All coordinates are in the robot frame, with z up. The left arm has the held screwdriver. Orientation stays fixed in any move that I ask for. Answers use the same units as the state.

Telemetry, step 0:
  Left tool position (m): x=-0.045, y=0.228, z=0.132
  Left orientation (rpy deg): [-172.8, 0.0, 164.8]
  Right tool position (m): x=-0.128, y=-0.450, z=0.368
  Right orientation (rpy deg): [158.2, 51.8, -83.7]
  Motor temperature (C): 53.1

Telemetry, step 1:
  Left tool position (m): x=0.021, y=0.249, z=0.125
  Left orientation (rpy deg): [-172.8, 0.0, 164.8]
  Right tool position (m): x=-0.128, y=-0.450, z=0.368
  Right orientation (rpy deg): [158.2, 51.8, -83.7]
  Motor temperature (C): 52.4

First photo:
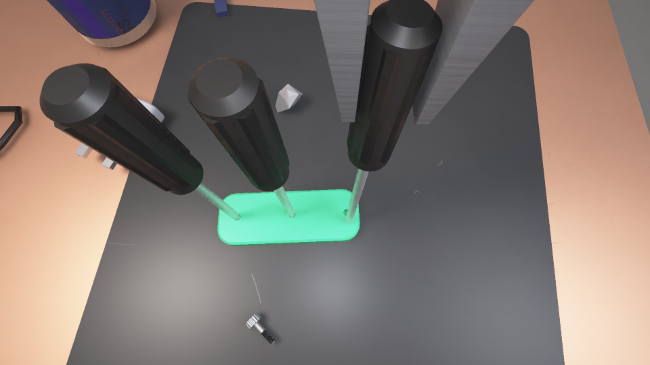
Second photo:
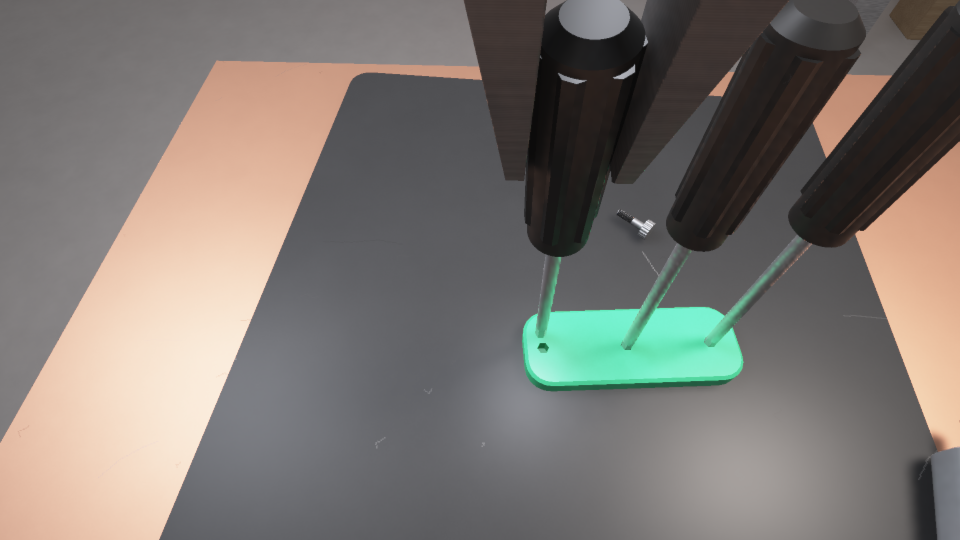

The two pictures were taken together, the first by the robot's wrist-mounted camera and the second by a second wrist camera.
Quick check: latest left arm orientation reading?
[-172.8, 0.0, 164.8]
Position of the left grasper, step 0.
x=-0.045, y=0.228, z=0.132
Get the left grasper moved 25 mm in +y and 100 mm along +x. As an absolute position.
x=0.121, y=0.274, z=0.125
